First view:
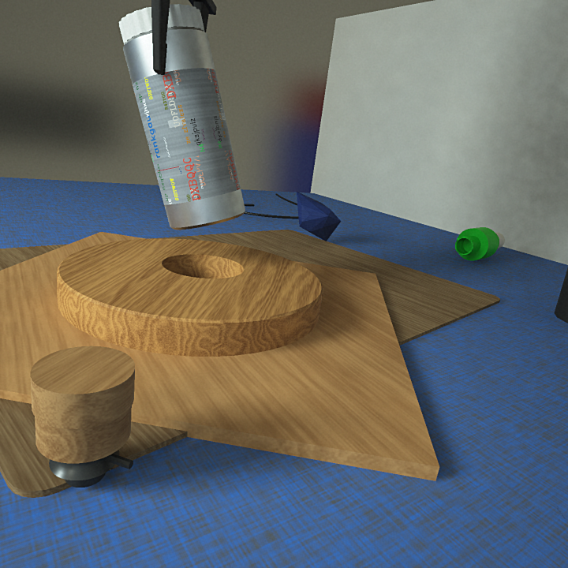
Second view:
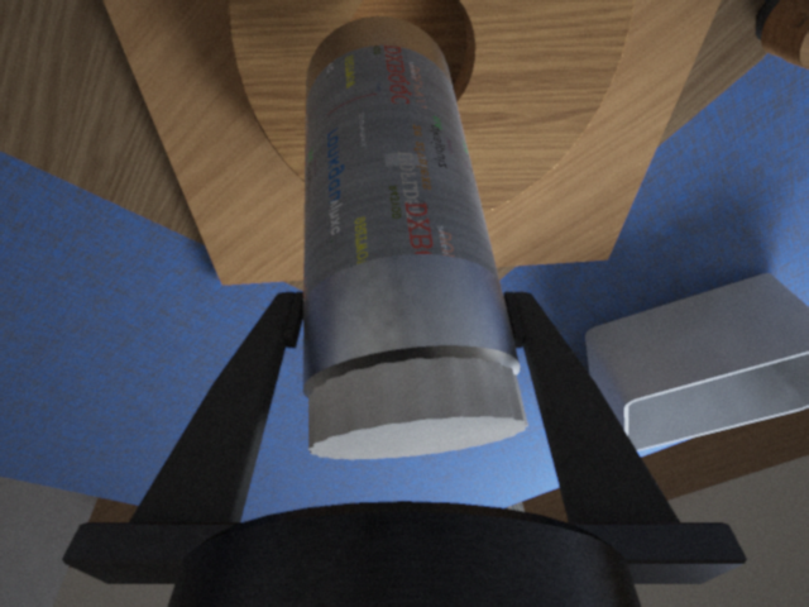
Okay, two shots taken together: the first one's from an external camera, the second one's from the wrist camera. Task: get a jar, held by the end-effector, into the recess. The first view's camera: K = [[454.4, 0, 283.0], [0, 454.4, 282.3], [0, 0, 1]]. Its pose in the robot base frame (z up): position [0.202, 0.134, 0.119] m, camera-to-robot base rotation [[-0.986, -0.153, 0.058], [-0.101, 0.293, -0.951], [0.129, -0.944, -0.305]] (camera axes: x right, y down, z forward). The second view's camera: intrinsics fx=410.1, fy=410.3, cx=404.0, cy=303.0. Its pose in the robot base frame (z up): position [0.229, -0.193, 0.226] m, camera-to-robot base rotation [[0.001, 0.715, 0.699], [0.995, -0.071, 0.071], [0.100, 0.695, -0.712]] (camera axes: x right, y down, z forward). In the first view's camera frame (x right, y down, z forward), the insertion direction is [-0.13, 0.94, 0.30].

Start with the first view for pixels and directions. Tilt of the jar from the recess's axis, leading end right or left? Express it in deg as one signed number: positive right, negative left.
+18
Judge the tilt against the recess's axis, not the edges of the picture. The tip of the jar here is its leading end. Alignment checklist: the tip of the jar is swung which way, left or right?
right
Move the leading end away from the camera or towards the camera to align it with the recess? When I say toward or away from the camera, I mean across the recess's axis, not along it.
Towards
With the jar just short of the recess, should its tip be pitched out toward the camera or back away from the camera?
Back away from the camera
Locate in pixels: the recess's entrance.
[203, 265]
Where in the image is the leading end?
[208, 220]
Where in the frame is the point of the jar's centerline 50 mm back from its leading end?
[191, 150]
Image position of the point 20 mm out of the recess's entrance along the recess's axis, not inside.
[205, 238]
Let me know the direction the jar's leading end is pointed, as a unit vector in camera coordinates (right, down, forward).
[0.19, 0.94, 0.28]
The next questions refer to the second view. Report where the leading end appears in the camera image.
[378, 89]
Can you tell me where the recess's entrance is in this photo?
[410, 59]
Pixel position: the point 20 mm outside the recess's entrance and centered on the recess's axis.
[416, 73]
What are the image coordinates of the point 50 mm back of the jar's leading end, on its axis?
[389, 186]
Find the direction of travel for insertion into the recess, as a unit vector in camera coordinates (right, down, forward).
[-0.10, -0.70, 0.71]
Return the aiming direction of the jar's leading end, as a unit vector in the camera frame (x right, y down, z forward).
[-0.10, -0.88, 0.46]
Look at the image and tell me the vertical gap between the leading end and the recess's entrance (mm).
29 mm
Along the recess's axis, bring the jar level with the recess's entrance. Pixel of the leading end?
[374, 68]
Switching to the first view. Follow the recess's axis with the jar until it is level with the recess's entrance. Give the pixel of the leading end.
[205, 259]
